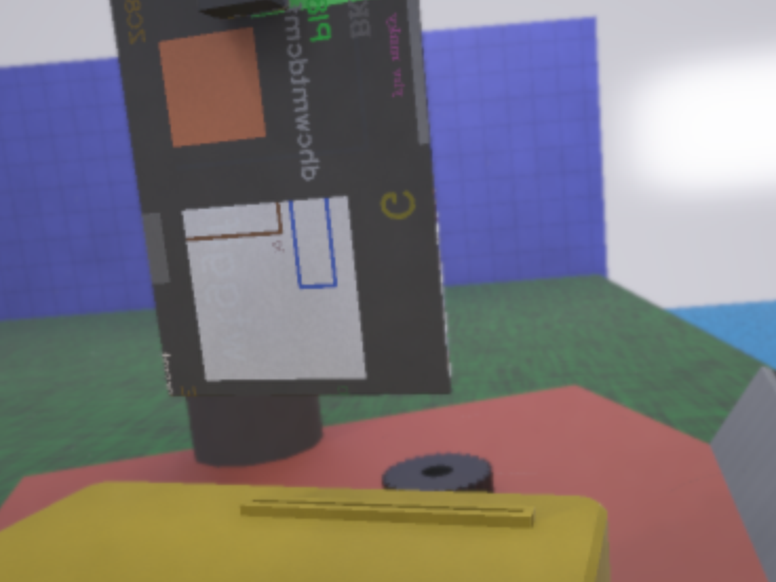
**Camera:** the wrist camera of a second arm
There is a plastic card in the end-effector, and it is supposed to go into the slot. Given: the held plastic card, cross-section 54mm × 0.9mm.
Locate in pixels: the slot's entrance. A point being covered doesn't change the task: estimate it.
(380, 505)

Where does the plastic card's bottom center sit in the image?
(302, 395)

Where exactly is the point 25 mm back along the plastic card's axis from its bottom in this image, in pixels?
(285, 251)

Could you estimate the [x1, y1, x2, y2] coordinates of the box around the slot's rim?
[255, 499, 518, 512]

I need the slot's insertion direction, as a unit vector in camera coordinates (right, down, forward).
[0.08, 0.98, 0.17]

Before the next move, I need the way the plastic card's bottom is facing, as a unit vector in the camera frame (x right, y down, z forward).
[0.08, 0.98, 0.17]

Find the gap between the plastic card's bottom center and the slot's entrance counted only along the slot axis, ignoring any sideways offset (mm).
24

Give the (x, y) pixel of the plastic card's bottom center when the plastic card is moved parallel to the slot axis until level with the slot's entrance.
(318, 523)

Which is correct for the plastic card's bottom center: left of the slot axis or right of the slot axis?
left

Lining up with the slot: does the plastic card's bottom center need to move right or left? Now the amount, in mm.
12 mm right

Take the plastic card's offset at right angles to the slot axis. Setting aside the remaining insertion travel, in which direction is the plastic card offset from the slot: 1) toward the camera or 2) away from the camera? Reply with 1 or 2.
1

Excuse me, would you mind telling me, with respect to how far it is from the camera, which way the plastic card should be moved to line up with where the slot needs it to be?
Farther from the camera

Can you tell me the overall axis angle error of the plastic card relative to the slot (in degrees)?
0
